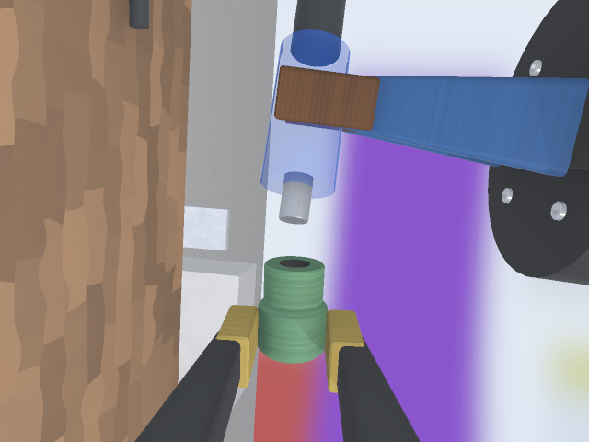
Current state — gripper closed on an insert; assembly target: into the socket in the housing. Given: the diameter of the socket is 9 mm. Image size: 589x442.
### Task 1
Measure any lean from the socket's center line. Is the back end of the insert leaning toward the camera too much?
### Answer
No
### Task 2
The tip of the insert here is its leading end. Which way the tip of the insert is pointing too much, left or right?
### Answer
It points too much to the left.
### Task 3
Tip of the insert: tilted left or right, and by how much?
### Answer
Left by 4.9°
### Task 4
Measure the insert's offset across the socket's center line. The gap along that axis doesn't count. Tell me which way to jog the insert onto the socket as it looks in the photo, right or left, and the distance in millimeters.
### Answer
Right, 0.9 millimeters
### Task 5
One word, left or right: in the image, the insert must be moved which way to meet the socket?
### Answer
right
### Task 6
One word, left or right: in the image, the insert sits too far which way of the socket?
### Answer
left
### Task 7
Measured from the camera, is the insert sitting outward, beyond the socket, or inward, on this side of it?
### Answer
Inward
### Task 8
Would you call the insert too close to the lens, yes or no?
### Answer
Yes
